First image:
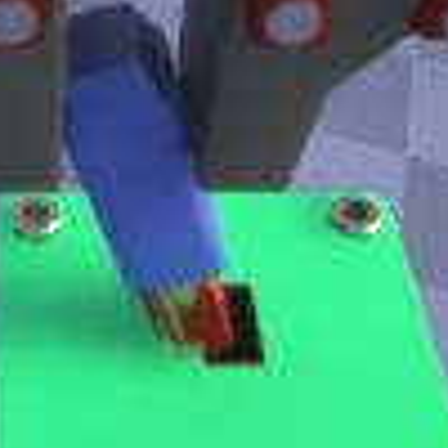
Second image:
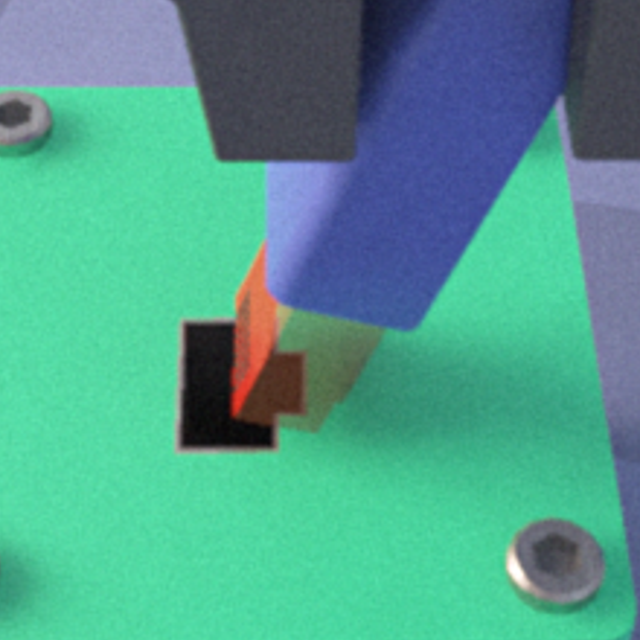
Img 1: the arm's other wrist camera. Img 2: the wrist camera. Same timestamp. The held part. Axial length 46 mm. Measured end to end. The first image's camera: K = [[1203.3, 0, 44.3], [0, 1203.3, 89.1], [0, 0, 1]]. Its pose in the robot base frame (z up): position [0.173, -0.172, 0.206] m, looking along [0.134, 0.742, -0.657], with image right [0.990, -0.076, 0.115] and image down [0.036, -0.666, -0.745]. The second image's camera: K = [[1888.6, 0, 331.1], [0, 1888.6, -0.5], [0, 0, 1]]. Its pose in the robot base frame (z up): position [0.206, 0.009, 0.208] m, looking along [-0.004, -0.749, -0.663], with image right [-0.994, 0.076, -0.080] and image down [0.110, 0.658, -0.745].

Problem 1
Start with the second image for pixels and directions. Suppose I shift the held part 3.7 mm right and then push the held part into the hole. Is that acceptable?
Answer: Not yet. That move goes the wrong way. Swing the held part's rear end 19° left, pivoting on its tip. Shift the held part 3.7 mm left. Then push it straight in.
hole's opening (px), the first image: (228, 324)
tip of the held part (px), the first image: (201, 317)
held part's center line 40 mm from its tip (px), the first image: (114, 84)
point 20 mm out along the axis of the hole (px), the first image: (250, 214)
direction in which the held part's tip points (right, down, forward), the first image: [0.30, 0.71, 0.63]
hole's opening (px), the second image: (227, 383)
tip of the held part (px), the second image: (274, 365)
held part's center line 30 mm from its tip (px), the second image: (416, 105)
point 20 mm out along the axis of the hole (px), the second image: (222, 210)
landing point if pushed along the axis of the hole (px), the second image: (274, 379)
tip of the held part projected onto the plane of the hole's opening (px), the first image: (199, 326)
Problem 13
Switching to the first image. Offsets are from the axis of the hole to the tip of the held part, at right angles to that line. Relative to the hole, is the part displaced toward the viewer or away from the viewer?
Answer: Toward the viewer
